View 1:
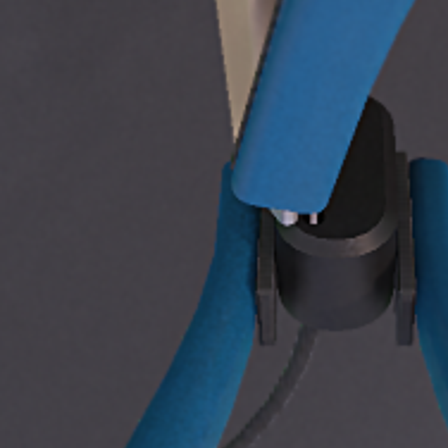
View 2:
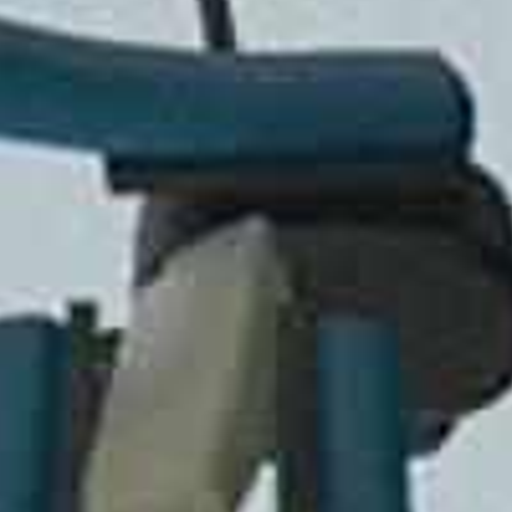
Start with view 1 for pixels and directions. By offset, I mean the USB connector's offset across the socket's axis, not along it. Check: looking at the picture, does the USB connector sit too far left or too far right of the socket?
Too far left

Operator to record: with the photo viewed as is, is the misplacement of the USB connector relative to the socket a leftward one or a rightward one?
Leftward

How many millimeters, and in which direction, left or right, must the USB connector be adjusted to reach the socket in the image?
5 mm, right

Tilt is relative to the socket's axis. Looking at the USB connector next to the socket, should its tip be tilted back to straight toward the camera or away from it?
Its tip should be tilted back toward the camera.

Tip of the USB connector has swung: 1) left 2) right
2

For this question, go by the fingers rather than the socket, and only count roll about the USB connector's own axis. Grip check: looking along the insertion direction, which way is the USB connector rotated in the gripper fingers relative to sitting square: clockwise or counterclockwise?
Counterclockwise

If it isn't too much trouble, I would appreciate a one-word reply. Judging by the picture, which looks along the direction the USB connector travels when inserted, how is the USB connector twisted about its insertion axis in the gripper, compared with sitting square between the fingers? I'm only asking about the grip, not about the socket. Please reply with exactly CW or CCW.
CCW

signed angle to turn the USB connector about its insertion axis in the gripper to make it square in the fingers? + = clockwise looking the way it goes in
+30.9°

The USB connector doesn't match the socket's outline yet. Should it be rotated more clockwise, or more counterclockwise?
It should be rotated more clockwise.

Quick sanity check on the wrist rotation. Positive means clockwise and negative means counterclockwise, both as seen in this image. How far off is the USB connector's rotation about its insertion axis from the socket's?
-31.0°

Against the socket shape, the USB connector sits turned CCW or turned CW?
CCW

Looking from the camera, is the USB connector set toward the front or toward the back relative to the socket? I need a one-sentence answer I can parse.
It is set toward the front.

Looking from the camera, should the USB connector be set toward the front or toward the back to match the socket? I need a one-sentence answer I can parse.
It should be set toward the back.
